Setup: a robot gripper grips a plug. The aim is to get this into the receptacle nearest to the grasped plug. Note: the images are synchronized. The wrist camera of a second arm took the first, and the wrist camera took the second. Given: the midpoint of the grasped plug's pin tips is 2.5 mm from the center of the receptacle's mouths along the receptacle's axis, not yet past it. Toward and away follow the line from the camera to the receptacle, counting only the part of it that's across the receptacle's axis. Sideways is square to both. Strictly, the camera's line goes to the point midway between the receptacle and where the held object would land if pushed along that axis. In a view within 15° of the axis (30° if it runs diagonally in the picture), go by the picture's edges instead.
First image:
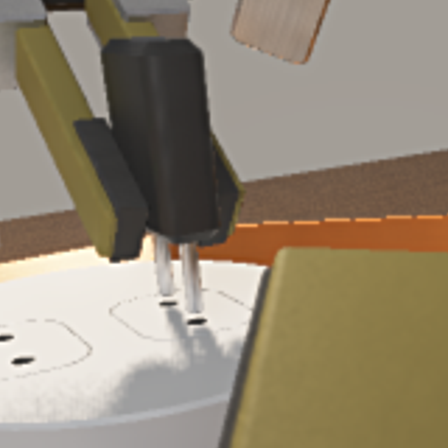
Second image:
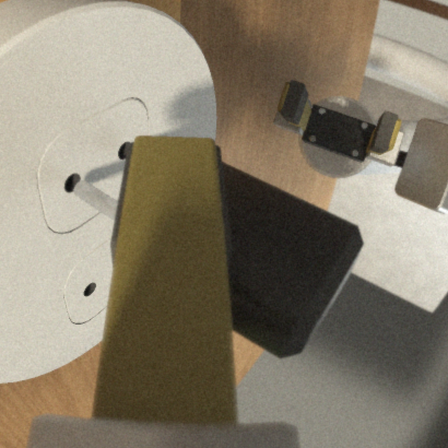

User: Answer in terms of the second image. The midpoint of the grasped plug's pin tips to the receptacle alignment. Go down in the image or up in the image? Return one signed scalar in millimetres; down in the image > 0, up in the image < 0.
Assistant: 0
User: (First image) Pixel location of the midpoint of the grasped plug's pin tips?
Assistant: [181, 303]
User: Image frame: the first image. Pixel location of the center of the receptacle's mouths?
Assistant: [182, 312]
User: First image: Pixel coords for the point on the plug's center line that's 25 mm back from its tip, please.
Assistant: [169, 207]
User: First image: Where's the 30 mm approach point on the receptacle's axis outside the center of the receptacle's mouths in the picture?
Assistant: [168, 197]
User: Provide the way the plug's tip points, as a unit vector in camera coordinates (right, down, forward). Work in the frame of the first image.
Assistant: [0.03, 0.90, 0.43]
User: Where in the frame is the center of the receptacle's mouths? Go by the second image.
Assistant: [99, 166]
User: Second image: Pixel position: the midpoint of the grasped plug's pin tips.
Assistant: [106, 169]
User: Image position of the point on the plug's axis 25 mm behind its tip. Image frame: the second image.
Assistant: [182, 213]
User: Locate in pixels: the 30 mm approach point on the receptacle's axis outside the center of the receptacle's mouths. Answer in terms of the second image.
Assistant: [191, 218]
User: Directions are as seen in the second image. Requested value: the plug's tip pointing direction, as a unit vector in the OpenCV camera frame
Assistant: [-0.78, -0.38, 0.50]
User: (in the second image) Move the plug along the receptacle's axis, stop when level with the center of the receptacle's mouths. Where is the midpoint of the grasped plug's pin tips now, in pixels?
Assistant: [99, 166]
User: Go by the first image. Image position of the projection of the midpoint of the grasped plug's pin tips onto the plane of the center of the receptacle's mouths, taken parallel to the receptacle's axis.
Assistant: [182, 312]
